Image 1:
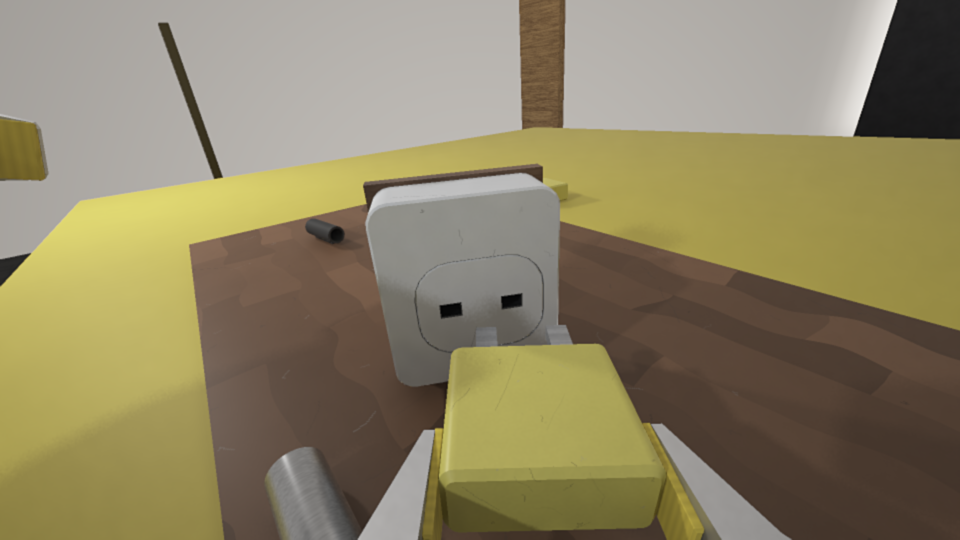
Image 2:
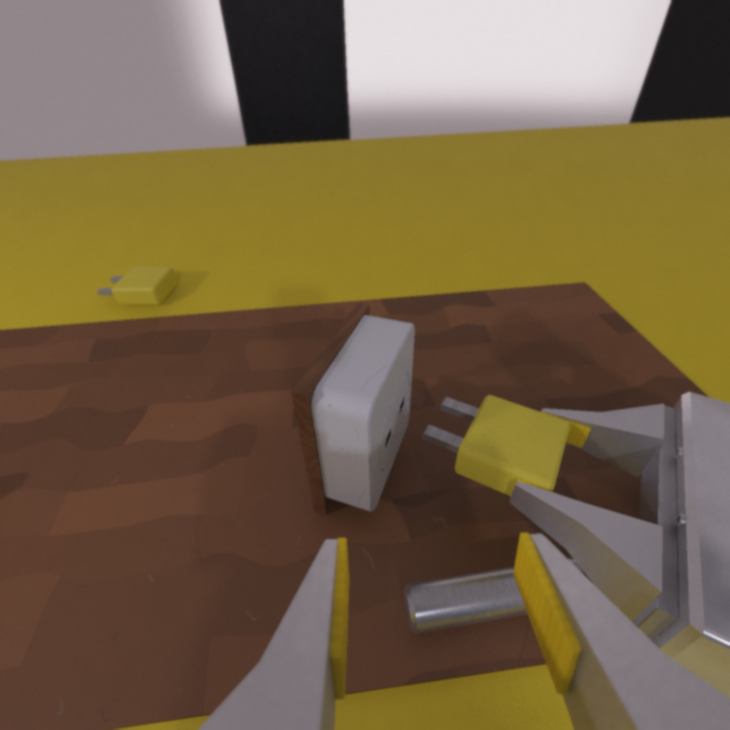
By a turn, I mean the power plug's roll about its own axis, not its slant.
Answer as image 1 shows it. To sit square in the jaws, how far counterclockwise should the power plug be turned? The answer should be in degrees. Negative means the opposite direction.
0
